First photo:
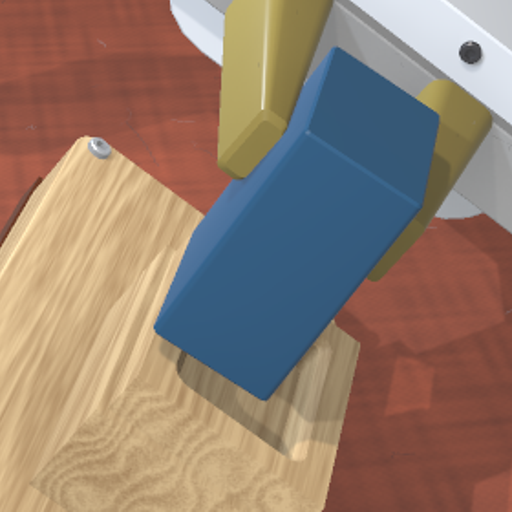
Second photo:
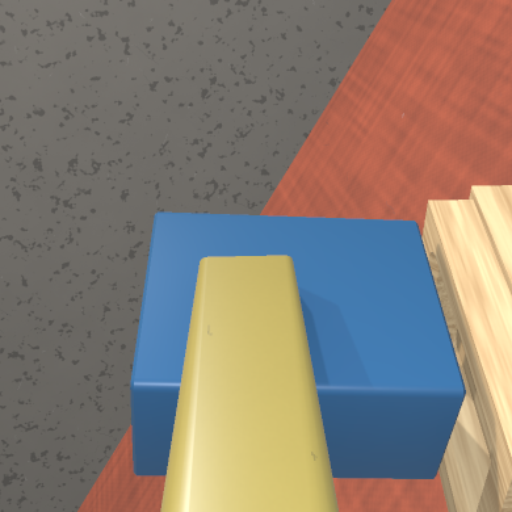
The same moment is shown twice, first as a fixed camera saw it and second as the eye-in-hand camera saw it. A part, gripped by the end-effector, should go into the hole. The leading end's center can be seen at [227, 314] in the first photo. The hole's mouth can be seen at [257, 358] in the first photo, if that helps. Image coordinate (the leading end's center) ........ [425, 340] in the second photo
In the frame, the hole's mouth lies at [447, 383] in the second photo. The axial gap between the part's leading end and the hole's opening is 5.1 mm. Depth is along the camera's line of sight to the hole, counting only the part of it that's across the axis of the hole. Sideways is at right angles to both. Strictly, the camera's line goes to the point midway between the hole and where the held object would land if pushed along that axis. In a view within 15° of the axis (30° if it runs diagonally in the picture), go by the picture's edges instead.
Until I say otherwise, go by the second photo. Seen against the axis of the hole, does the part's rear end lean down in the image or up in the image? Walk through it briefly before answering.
Leading end at [425, 340]
50 mm back along its center line: [158, 334]
If it were straight, that would be at [158, 347]
The difference has a component of 12.4 px up in the image
At about 5.87 px/mm, that's 12.4 / 5.87 = 2.1 mm
Its rear end leans asin(2.1 / 50) = 2° that way, so its leading end points down in the image
Final answer: up
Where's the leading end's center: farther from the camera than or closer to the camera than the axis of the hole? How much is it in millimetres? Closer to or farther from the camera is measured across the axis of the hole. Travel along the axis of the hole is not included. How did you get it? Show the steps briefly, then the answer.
The second photo: leading end at [425, 340], hole at [447, 383]
The first photo: leading end at [227, 314], hole at [257, 358]
Let g be the gap along the axis, d the offset away from the second photo's camera, and s the offset downward in the second photo
s ≈ -7.6 mm
In the second photo it looks 2.9 mm out along the axis: 0.97 g + 0.25 d + 0.01 s = 2.9
In the first photo it looks -10.1 mm across the axis (right is positive): 0.94 d + 0.34 s = -10.1
Solving: g = 5.1 mm, d = -8.0 mm
Final answer: closer, 8.0 mm
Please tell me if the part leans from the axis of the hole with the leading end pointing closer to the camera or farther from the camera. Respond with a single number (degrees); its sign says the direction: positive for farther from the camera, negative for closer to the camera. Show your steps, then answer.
If it were straight, the part would be seen about 77° from end-on
It's seen about 74° from end-on
Its rear end leans 77 - 74 = 3° closer to the camera, so its leading end points farther from the camera
Final answer: 3
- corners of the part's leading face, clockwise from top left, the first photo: [194, 233], [295, 298], [263, 402], [153, 332]
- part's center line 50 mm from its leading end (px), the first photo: [369, 131]
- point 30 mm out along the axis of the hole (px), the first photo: [350, 258]
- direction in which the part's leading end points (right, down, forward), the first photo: [-0.57, 0.76, 0.30]
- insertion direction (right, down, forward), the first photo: [-0.63, 0.72, 0.29]
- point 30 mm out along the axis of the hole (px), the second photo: [292, 387]
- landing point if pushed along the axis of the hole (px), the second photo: [452, 340]
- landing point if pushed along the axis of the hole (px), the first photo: [212, 331]
